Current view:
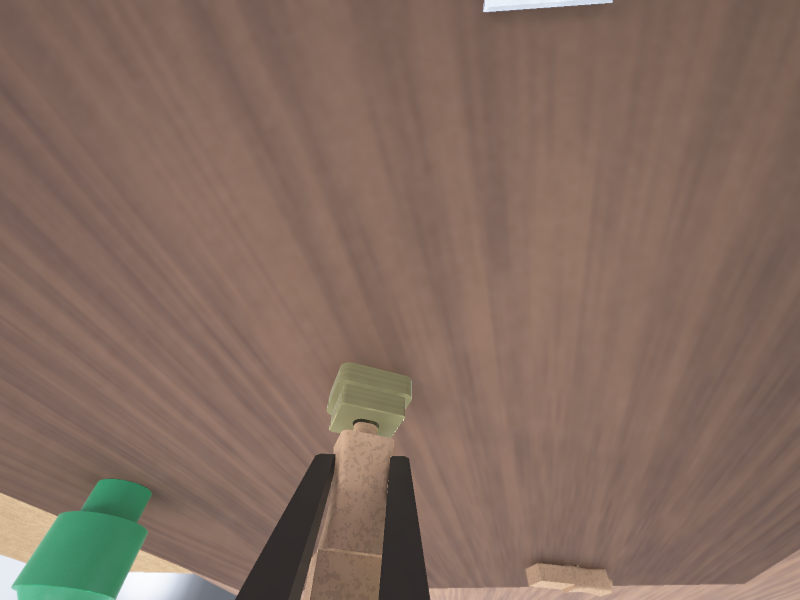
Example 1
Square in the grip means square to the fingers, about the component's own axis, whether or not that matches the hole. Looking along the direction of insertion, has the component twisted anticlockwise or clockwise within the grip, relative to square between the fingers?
clockwise

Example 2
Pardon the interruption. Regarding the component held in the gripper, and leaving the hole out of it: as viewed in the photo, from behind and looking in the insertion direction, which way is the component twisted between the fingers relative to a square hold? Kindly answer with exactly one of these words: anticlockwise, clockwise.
clockwise

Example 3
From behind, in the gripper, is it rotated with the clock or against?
with
